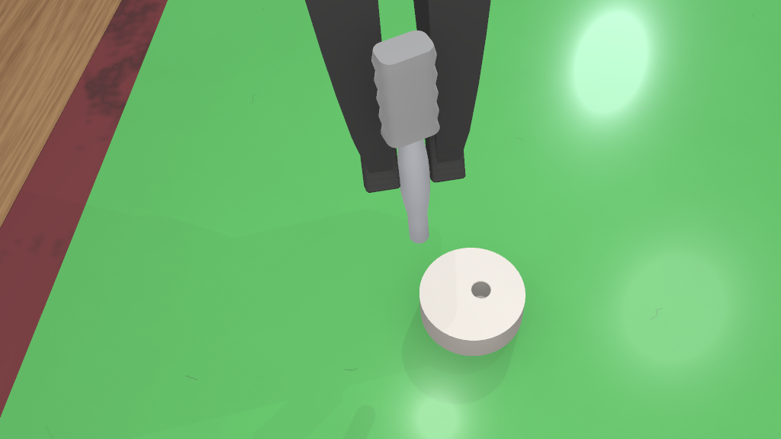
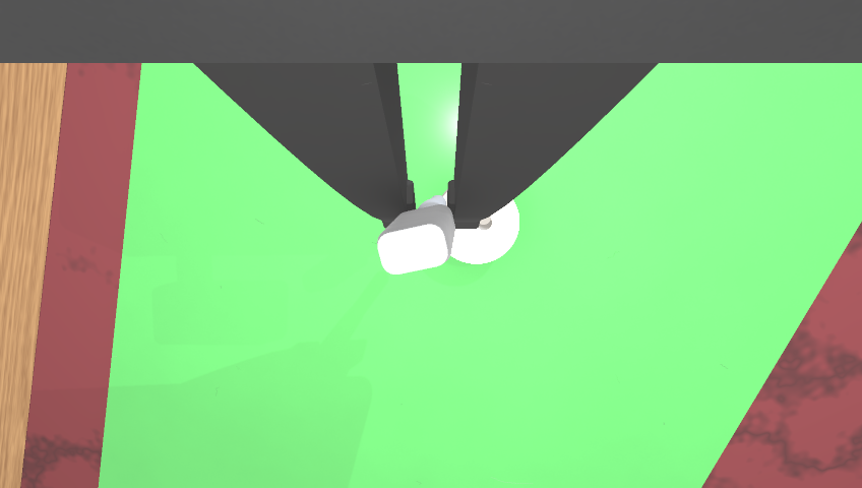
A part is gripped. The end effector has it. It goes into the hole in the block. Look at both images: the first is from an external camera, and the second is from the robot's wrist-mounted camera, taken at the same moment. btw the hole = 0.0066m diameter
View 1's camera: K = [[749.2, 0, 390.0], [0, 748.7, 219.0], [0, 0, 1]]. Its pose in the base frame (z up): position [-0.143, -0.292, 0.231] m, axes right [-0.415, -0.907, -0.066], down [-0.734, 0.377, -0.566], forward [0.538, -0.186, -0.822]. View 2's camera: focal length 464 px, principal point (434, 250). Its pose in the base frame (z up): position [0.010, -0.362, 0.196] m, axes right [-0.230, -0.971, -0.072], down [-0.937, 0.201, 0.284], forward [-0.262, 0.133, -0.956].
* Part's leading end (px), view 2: (437, 203)
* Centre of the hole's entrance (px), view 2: (484, 222)
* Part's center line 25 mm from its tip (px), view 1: (415, 186)
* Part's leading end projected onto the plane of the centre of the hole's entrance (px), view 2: (441, 193)
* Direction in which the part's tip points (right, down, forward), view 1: [0.08, 0.61, 0.79]
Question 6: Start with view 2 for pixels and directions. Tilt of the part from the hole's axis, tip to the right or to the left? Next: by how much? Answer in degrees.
0 degrees
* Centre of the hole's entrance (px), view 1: (481, 289)
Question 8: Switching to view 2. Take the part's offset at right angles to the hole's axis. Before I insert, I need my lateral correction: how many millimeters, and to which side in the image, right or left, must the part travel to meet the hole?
18.3 mm, right
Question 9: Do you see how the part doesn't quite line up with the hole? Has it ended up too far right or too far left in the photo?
It's ended up too far left.
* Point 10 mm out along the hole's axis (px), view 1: (482, 274)
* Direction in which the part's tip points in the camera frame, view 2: [0.08, -0.22, 0.97]
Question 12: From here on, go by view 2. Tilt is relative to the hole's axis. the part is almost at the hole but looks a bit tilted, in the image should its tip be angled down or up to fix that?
its tip should be angled up.
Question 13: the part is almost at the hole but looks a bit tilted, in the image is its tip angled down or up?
its tip is angled down.
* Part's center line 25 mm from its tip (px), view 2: (432, 213)
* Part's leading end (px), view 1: (419, 236)
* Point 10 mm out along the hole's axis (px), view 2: (485, 228)
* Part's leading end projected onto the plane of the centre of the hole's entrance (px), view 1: (421, 270)
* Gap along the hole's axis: 22.2 mm
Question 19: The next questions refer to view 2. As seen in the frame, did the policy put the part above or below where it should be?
Above
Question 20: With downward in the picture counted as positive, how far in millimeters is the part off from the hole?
-12.3 mm
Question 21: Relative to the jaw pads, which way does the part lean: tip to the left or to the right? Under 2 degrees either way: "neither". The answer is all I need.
Right
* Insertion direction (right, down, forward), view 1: [0.07, 0.57, 0.82]
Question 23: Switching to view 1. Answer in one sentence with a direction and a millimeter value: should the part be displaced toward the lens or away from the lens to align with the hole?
It should be displaced 7.5 mm toward the lens.
